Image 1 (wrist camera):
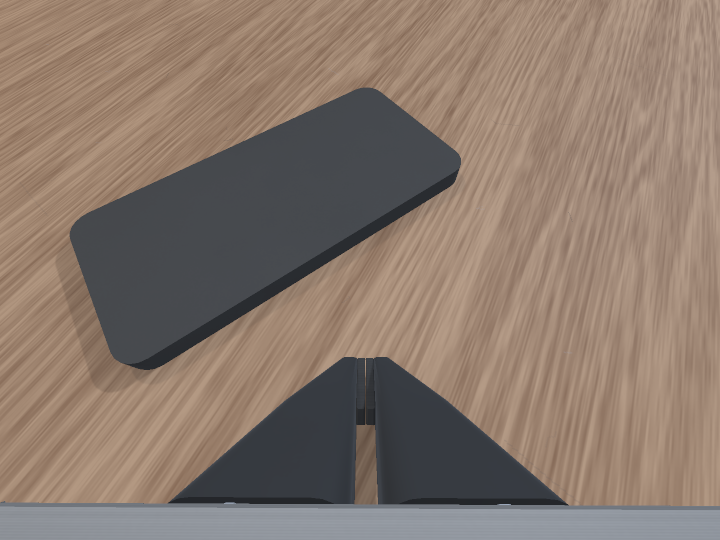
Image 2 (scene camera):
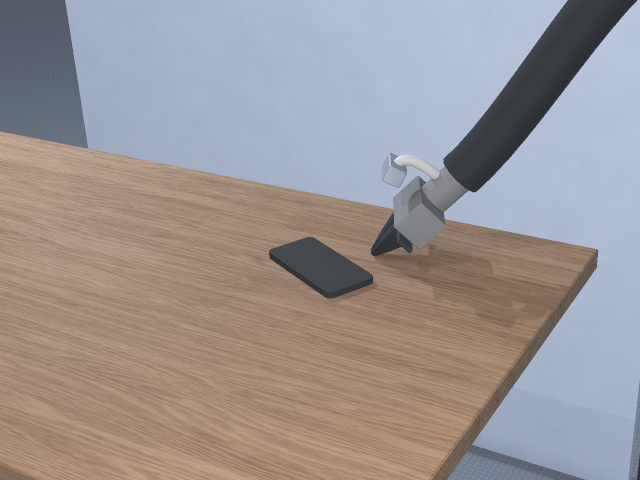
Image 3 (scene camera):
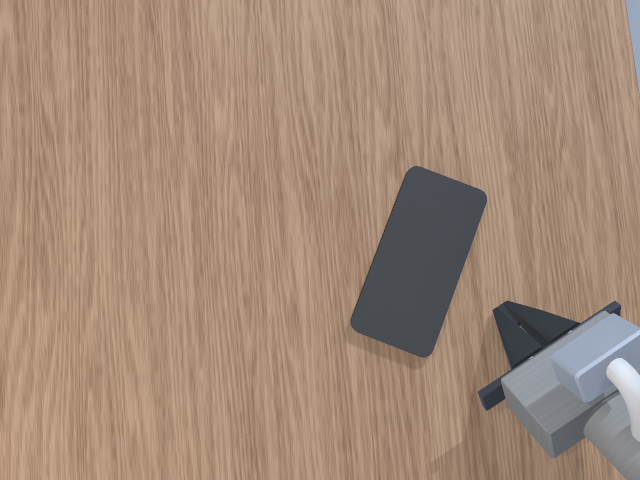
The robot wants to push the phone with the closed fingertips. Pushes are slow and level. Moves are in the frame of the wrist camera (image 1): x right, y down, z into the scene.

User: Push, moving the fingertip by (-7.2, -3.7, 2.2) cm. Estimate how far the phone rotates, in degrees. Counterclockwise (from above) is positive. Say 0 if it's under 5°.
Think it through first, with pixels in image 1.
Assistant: The push goes from (365, 365) to (176, 251).
In image 1, it goes mostly left.
The center of mass is at (279, 198).
The push's line passes below the center of mass.
Pushing left, below the center of mass, turns it clockwise.
Answer: -27

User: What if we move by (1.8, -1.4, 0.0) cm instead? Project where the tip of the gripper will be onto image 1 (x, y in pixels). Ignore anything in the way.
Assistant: (421, 319)
